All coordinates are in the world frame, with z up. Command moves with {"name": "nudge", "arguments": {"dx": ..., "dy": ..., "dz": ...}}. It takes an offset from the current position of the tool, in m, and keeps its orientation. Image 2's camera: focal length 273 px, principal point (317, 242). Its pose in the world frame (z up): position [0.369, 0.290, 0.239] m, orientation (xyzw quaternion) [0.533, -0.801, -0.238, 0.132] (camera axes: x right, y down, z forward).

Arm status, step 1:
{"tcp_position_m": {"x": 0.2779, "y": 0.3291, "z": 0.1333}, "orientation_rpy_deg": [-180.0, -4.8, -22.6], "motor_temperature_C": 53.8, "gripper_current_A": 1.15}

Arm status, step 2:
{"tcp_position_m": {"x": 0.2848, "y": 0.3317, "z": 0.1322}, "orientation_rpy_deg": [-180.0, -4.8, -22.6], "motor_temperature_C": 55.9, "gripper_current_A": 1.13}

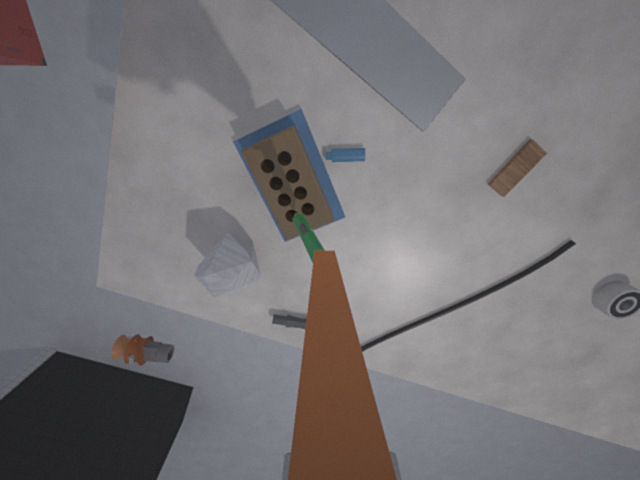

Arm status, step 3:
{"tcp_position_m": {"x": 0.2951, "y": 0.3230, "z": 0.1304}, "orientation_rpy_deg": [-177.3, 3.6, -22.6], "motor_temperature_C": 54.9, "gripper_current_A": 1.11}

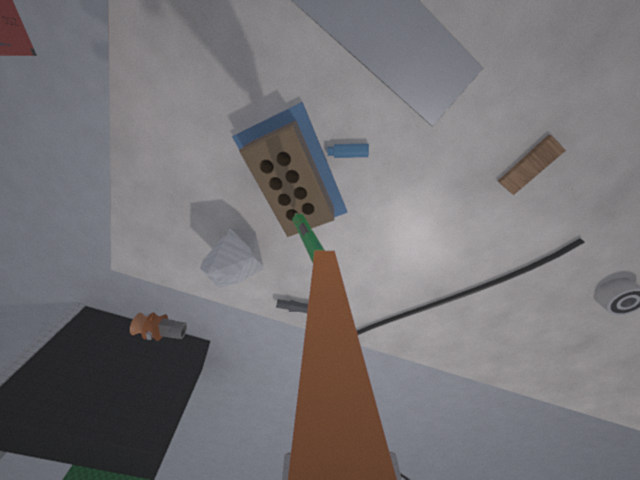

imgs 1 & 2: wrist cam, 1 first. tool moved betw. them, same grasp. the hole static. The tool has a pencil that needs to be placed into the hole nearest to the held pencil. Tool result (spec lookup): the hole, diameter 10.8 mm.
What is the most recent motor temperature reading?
54.9 C
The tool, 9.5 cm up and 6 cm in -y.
{"name": "nudge", "arguments": {"dx": 0.0000, "dy": -0.0600, "dz": 0.0950}}
